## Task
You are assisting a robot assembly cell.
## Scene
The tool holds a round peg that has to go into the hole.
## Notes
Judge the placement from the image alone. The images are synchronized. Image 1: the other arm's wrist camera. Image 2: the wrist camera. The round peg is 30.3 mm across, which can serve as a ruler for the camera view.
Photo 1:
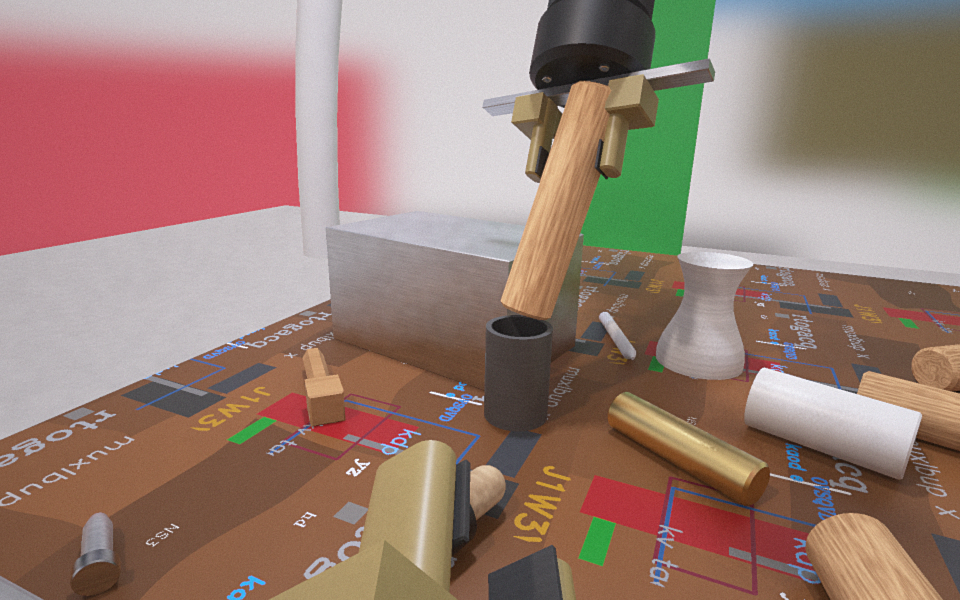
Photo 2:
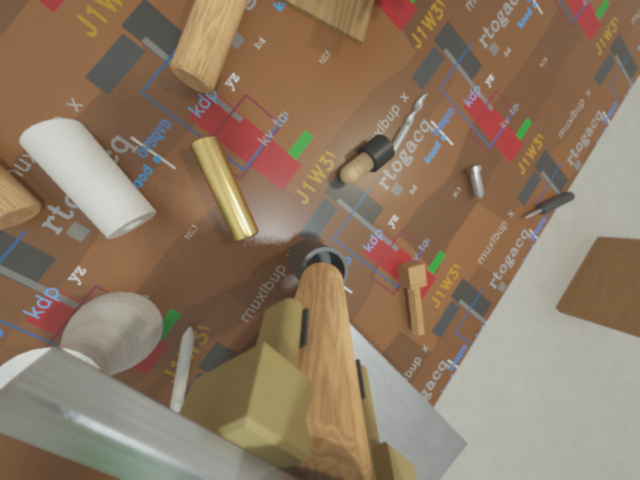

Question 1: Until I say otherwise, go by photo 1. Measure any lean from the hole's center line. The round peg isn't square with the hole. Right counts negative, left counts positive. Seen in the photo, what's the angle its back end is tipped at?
-16°
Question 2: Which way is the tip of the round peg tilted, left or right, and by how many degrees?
Left, 16 degrees
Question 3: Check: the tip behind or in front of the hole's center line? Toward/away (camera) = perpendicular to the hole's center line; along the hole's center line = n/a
Behind
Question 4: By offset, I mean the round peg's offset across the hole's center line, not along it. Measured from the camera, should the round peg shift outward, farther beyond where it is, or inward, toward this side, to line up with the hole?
Inward
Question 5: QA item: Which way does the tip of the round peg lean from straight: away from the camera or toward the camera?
The tip leans 11° toward the camera.
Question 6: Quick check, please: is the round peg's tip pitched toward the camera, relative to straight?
Yes
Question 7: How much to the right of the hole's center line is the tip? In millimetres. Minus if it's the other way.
2.6
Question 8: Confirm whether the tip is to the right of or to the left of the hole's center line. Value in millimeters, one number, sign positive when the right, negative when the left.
2.6
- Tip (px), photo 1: [524, 312]
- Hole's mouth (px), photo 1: [519, 326]
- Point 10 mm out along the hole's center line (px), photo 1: [520, 309]
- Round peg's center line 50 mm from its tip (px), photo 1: [552, 228]
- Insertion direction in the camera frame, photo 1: [-0.02, 0.95, 0.31]
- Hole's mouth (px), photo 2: [325, 272]
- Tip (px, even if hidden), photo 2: [321, 282]
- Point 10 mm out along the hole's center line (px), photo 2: [329, 275]
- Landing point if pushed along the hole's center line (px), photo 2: [319, 279]
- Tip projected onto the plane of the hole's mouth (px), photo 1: [524, 322]
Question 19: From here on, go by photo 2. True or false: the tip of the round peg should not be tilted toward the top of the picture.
True
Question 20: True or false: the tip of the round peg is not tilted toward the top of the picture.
False
